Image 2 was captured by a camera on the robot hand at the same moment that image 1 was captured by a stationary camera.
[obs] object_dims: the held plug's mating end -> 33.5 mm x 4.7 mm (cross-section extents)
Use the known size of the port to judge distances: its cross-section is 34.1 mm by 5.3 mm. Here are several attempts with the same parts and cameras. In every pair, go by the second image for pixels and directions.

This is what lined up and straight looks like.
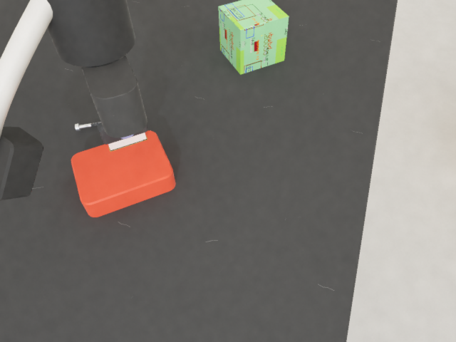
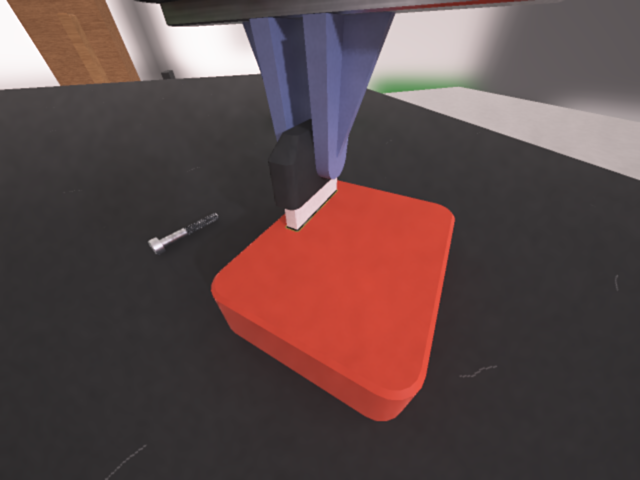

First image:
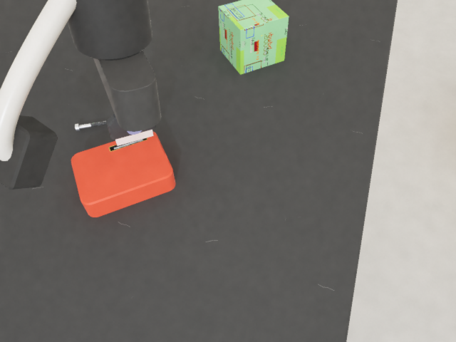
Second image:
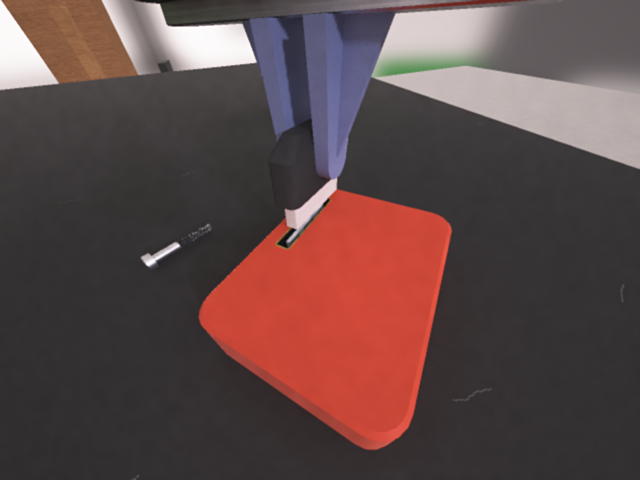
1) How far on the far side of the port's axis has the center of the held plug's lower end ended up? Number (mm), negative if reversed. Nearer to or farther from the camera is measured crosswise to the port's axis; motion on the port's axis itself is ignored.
6
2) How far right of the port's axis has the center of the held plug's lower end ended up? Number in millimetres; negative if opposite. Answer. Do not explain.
4
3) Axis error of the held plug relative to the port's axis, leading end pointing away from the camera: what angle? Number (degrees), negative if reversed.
-2.5
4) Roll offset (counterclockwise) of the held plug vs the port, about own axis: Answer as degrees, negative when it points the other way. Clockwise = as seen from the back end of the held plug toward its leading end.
0.0

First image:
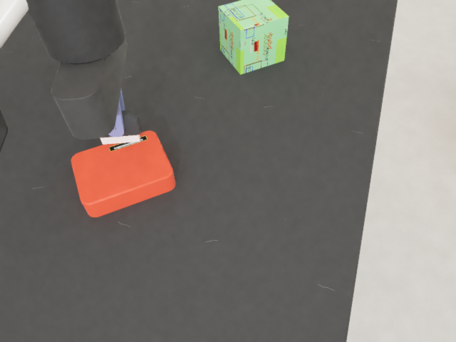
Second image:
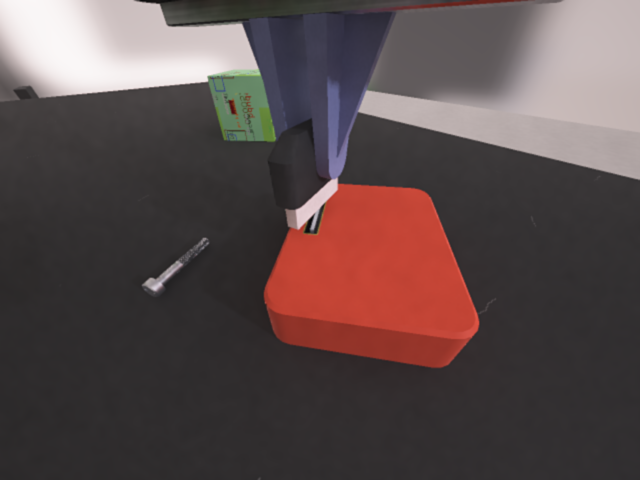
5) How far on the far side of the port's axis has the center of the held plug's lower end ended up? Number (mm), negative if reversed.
-5
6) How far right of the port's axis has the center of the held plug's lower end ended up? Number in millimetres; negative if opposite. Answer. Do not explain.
-1
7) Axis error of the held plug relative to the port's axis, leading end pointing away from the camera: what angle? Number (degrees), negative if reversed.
-0.4
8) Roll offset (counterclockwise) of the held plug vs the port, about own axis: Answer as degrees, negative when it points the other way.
-19.8

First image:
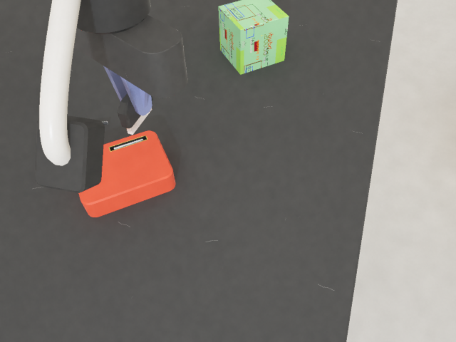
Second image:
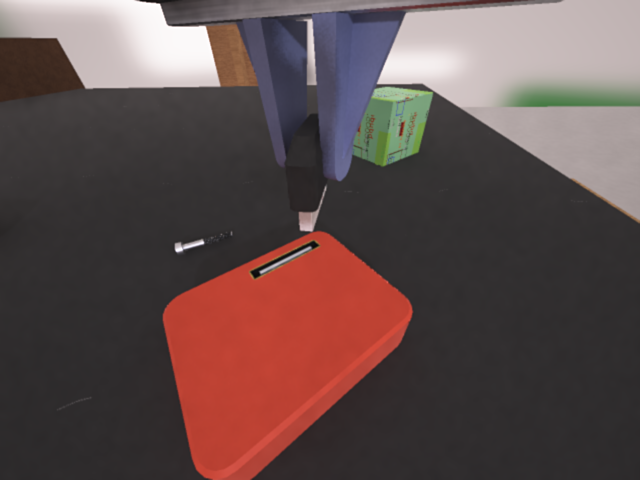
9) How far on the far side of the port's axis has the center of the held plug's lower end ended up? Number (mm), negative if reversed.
6
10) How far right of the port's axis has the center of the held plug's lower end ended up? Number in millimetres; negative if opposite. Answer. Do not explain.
15
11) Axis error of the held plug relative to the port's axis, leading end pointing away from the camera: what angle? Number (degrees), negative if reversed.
0.9
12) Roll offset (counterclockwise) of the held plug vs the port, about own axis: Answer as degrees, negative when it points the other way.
43.7
